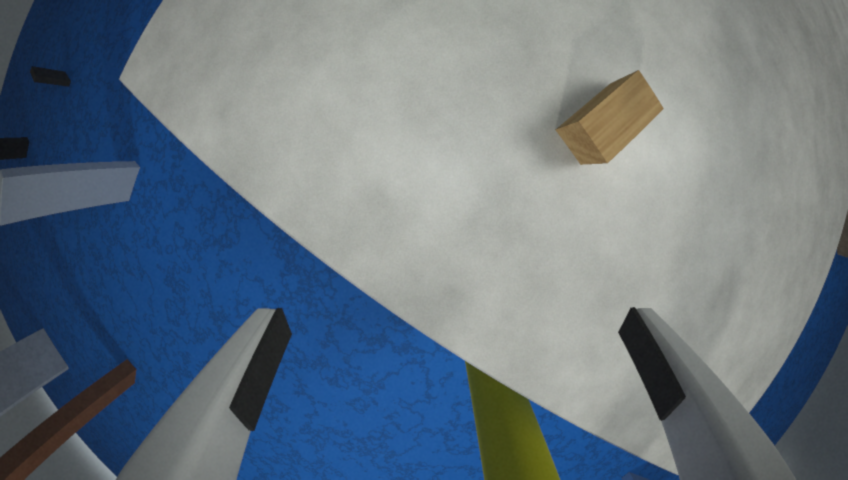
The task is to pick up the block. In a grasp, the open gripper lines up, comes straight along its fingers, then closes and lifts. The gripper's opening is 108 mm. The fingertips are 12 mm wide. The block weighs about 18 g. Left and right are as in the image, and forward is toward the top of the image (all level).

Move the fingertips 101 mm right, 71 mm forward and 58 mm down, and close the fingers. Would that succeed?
Yes.

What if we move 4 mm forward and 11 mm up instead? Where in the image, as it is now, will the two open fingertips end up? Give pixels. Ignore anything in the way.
[270, 324] and [643, 322]

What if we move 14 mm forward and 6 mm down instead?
[290, 272] and [621, 274]

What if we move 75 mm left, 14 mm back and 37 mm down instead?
[195, 301] and [403, 317]

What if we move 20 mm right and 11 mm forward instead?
[347, 292] and [672, 286]

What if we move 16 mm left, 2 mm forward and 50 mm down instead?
[301, 269] and [536, 272]

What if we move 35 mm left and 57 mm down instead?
[272, 267] and [492, 272]

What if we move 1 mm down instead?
[289, 319] and [621, 317]

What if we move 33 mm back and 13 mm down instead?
[315, 382] and [588, 380]
